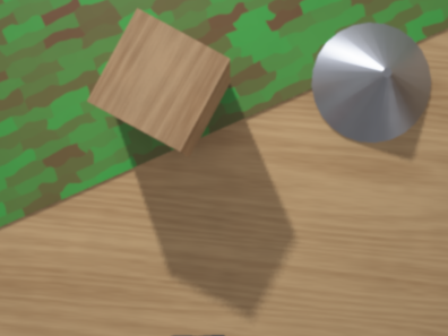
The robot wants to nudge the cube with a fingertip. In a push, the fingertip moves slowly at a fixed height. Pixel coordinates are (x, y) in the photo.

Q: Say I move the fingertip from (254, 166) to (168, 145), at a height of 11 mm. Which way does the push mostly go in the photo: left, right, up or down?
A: left

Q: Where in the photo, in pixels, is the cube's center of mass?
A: (166, 90)

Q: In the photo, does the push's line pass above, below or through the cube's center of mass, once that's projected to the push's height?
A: Below it

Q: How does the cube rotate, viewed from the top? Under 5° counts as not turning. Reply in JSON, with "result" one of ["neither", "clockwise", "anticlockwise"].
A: {"result": "clockwise"}
